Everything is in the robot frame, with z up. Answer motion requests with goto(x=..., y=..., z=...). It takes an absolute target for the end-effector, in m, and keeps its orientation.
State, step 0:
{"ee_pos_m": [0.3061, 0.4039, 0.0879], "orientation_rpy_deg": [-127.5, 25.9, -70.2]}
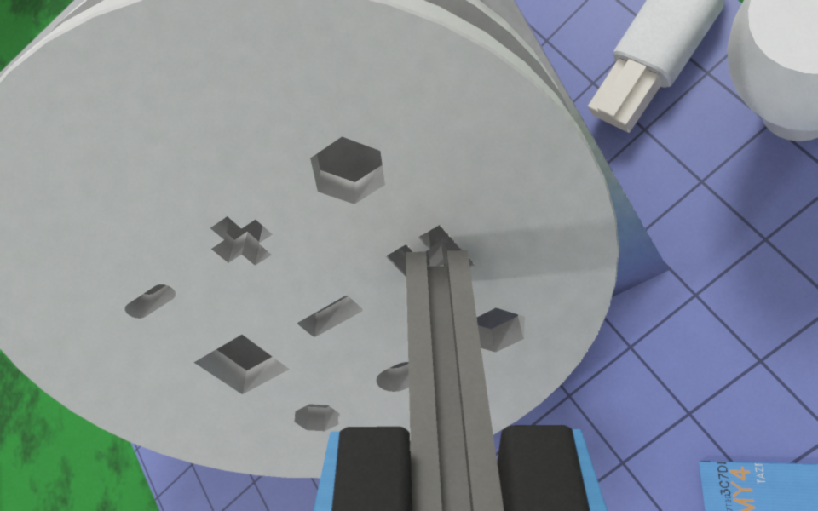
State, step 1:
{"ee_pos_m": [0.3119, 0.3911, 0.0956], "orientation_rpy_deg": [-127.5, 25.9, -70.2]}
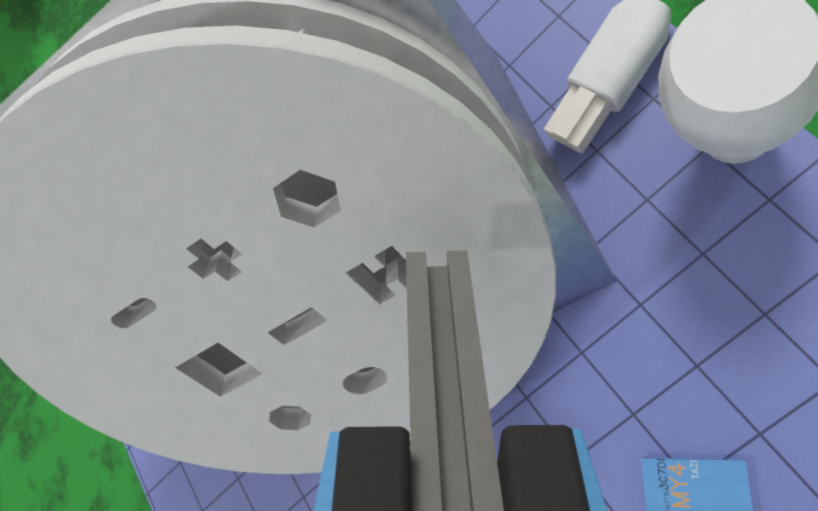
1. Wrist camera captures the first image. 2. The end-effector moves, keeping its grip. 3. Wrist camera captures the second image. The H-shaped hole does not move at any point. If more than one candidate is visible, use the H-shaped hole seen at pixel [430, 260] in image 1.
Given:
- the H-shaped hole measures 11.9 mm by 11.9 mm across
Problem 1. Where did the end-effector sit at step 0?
[0.3061, 0.4039, 0.0879]
